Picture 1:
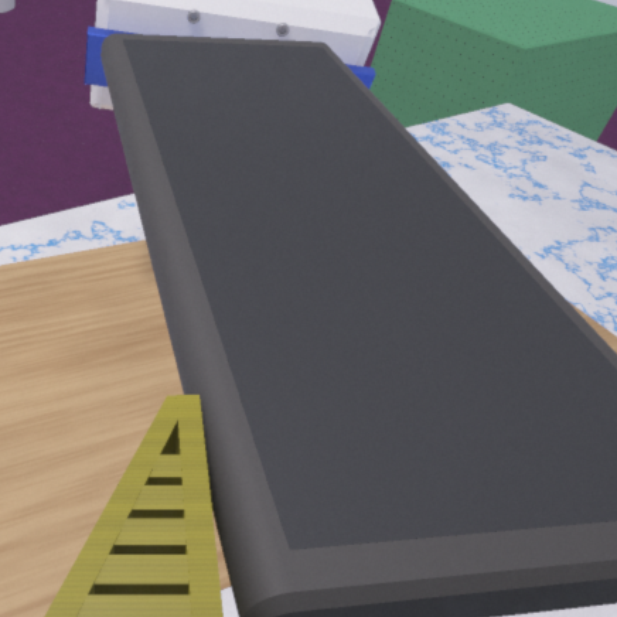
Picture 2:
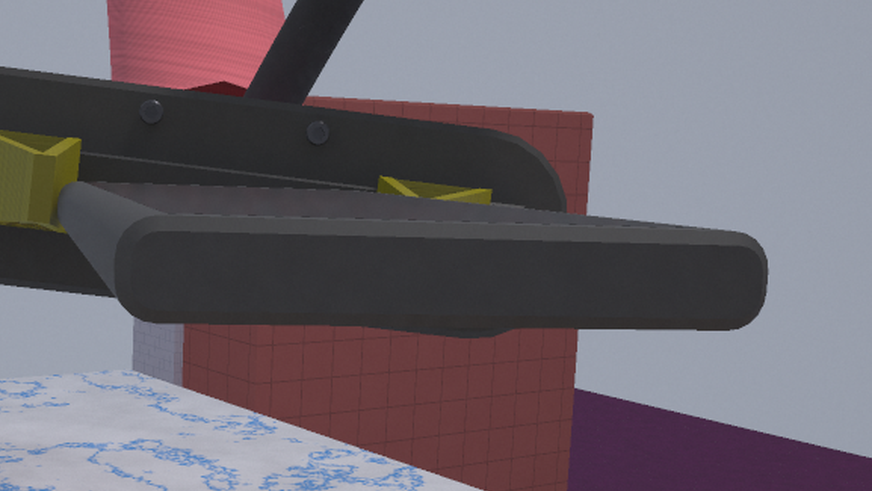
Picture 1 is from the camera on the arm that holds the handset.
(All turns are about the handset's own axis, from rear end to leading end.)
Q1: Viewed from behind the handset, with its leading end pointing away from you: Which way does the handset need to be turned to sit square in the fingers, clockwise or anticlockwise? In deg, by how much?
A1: Anticlockwise, 5.0°
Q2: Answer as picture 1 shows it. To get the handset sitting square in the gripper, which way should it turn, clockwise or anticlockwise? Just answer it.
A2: Anticlockwise
